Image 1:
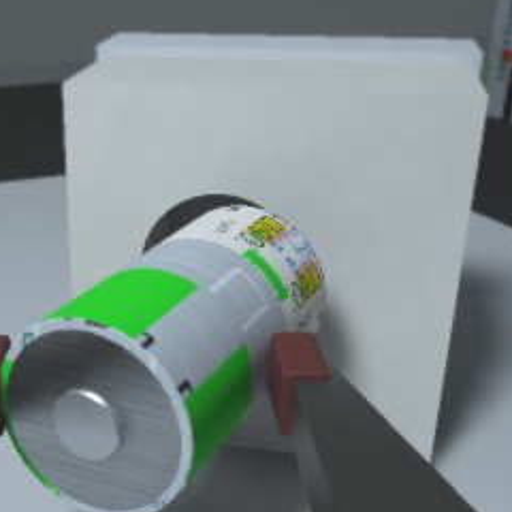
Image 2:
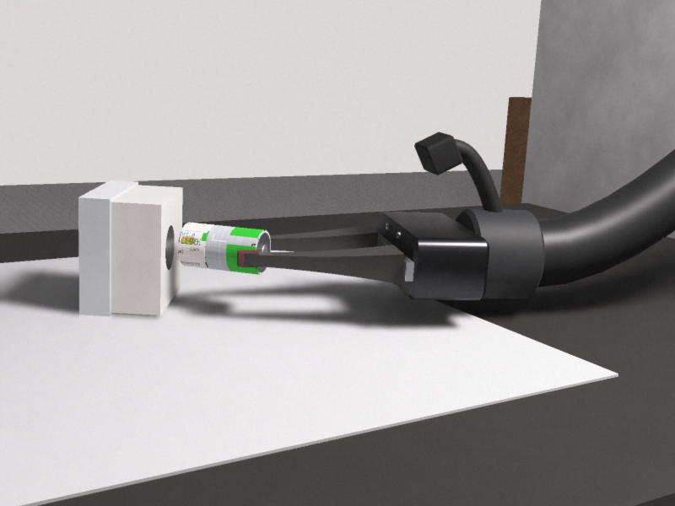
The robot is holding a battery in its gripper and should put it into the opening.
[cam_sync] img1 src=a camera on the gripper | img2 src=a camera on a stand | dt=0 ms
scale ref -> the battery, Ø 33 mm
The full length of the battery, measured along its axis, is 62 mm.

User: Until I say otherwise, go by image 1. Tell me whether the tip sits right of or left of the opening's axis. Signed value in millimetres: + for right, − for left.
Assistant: +6

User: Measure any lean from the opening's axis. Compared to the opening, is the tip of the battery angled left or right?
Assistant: Right.

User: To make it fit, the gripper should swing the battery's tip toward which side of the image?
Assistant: Left

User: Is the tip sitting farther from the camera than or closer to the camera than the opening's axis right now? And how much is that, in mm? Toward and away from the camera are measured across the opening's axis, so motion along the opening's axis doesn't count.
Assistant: Closer, 4 mm

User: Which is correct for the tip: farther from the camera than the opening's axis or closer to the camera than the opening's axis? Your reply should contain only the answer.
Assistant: Closer
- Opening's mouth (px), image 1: (218, 271)
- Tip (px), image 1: (245, 286)
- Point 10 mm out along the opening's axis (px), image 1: (211, 288)
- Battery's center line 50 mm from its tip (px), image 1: (125, 392)
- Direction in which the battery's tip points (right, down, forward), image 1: [0.48, -0.39, 0.79]
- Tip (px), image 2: (187, 244)
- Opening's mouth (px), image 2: (170, 247)
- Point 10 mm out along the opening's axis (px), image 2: (183, 248)
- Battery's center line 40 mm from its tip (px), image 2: (236, 249)
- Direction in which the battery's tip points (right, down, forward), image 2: [-0.96, -0.10, 0.27]
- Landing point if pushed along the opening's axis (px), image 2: (171, 243)
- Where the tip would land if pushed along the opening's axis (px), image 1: (252, 266)

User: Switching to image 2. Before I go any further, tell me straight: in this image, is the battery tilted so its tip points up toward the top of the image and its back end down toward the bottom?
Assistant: Yes

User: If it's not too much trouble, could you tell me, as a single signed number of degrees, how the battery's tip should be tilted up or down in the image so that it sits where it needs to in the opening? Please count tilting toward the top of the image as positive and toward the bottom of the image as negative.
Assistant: -3°

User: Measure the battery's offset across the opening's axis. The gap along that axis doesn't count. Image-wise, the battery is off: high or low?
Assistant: High

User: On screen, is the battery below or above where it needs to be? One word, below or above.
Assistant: above
